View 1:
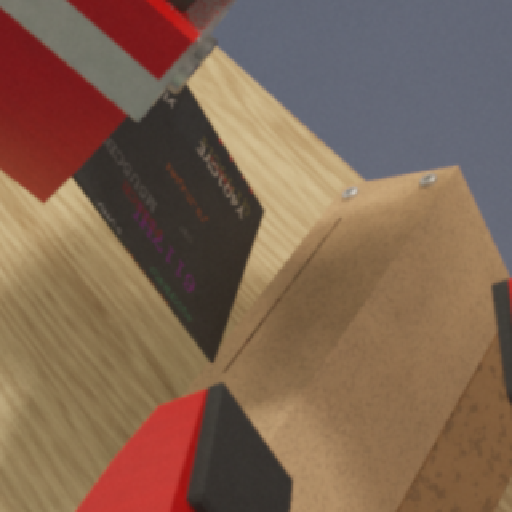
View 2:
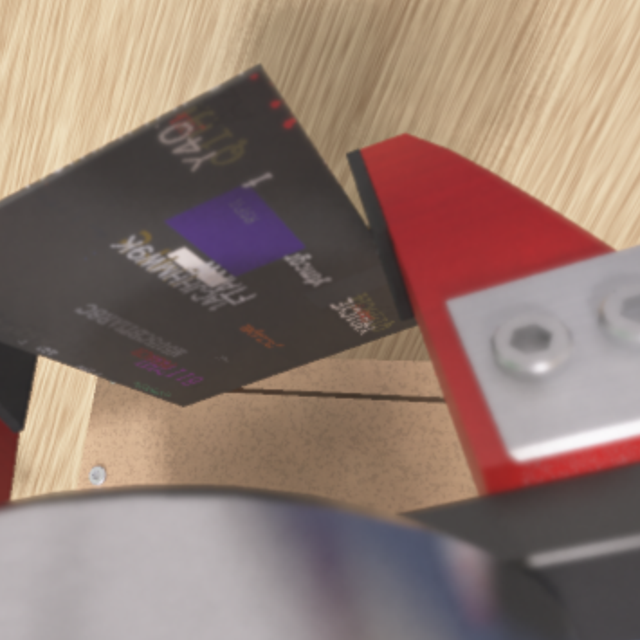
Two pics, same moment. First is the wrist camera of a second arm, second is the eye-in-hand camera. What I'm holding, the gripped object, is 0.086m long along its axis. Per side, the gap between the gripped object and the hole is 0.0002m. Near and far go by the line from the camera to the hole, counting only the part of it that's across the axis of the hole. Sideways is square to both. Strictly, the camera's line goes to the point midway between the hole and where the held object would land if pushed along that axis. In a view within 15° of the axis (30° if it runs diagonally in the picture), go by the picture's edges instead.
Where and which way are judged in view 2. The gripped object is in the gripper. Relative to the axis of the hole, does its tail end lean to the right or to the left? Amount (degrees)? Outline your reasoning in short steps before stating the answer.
Tip at (298, 365)
50 mm back along its center line: (185, 291)
If it were straight, that would be at (201, 274)
The difference has a component of 16.6 px to the left
At about 6.38 px/mm, that's 16.6 / 6.38 = 2.6 mm
Its tail end leans asin(2.6 / 50) = 3° that way, so its tip points to the right
Answer: Left, 3°

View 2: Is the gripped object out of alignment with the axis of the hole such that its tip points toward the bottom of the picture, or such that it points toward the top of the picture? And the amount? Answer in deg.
Up, 3°

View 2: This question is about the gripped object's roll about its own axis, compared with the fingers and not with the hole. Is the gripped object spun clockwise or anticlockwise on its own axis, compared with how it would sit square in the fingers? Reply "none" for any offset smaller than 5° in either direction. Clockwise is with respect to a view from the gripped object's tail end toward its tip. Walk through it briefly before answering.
Across its tip, its midline runs from (189, 403) to (421, 322)
Square in the fingers, that would run from (188, 400) to (422, 325)
So it's rolled about 1° anticlockwise
Answer: none

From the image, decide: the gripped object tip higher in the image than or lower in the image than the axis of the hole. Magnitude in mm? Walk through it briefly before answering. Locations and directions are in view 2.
Tip at (298, 365), hole at (338, 395)
Gap along the axis ≈ 8.3 mm
Pushed straight in, it lands at (309, 375)
Its miss has a component of 22.8 px toward the top of the picture
Scale that way ≈ 4.64 px/mm
Offset = 22.8 / 4.64 = 4.9 mm
Answer: Higher, 4.9 mm

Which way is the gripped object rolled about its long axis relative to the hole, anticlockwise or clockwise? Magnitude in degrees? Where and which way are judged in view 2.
Anticlockwise, 20°

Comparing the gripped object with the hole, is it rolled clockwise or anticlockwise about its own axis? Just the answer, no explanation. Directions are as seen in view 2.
Anticlockwise

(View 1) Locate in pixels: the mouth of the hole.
(286, 289)

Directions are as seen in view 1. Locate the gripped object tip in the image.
(240, 281)

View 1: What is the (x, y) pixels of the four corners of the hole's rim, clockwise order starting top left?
(336, 220), (340, 220), (229, 368), (225, 368)

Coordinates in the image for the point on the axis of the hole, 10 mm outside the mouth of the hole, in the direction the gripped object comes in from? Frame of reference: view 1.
(264, 255)

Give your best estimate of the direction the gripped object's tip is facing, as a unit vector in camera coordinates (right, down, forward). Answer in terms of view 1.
[0.41, 0.66, 0.63]

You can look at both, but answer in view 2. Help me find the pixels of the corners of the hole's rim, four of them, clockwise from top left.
(223, 387), (474, 398), (474, 404), (222, 392)

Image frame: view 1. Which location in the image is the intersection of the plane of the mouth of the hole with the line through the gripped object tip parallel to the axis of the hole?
(259, 309)

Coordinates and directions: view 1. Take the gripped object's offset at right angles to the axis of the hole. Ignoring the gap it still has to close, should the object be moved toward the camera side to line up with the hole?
No

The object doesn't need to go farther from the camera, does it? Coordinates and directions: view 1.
Yes, it does.
